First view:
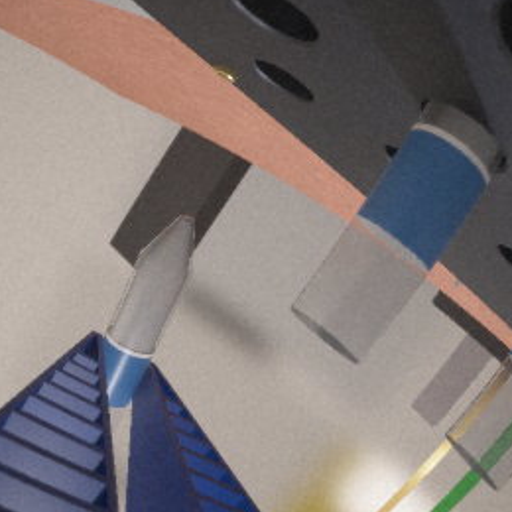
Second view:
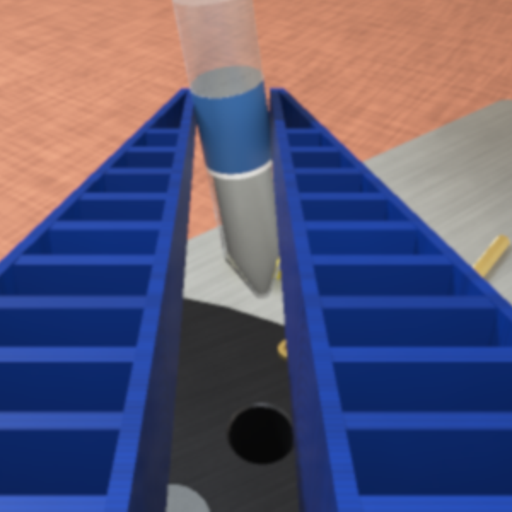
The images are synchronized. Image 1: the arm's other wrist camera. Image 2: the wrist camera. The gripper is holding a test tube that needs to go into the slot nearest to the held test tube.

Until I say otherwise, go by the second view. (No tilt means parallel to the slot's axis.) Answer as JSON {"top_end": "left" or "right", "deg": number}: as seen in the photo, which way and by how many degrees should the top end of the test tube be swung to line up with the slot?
{"top_end": "right", "deg": 8}
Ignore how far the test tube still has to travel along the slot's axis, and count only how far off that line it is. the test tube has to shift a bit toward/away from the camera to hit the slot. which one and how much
toward, 4.5 mm
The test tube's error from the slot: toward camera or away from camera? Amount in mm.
Away from camera, 4.5 mm.
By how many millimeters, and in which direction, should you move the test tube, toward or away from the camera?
4.5 mm toward the camera
